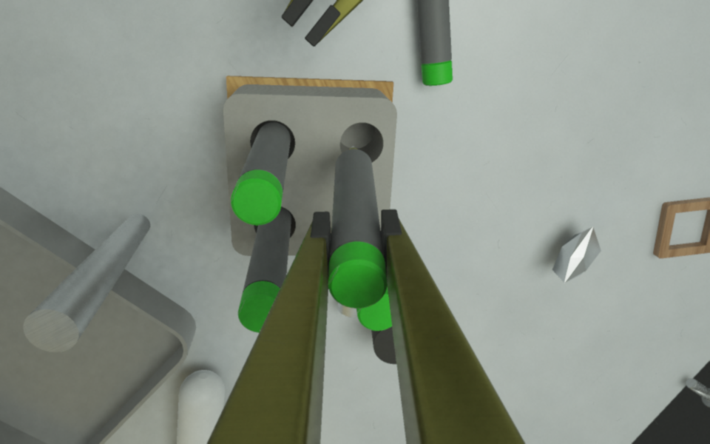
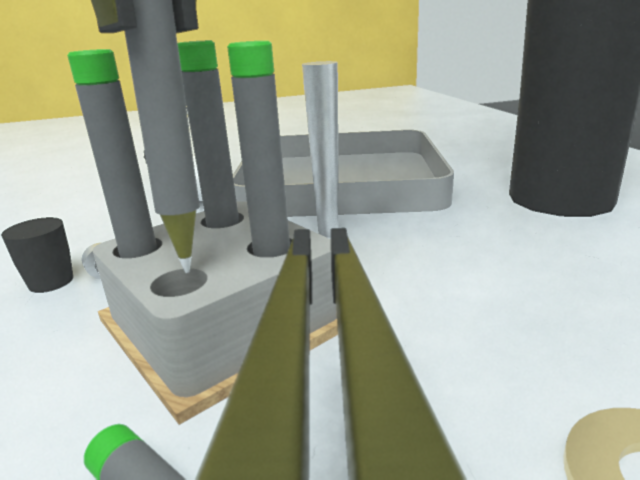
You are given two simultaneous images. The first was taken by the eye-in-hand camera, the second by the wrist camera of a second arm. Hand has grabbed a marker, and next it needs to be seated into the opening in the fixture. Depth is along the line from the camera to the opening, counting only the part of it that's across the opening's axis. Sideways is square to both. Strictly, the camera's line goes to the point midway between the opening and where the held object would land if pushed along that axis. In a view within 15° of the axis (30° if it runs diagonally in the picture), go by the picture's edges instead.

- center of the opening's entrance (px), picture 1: [361, 144]
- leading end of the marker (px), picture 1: [353, 147]
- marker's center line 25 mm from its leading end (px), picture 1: [353, 166]
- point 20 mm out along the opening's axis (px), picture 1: [366, 155]
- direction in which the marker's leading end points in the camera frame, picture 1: [-0.01, -0.46, 0.89]
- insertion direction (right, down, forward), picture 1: [-0.09, -0.39, 0.92]
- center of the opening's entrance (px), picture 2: [179, 282]
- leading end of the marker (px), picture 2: [187, 271]
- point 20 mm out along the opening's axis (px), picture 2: [169, 235]
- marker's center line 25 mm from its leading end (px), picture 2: [177, 210]
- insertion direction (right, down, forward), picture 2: [0.05, 0.90, 0.43]
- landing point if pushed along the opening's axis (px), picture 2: [188, 276]
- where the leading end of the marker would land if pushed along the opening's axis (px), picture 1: [352, 146]

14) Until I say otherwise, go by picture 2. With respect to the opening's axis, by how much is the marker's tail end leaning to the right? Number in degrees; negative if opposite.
2

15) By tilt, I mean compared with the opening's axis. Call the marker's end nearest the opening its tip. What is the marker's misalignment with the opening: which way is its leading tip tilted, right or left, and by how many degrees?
Left, 2 degrees

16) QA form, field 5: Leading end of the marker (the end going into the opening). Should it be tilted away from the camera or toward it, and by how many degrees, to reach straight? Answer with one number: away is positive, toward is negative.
6°

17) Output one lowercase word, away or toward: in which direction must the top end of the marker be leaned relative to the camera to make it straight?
toward

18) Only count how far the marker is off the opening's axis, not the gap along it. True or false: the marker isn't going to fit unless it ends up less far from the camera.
True

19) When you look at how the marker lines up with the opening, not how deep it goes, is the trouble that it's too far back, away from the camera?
Yes
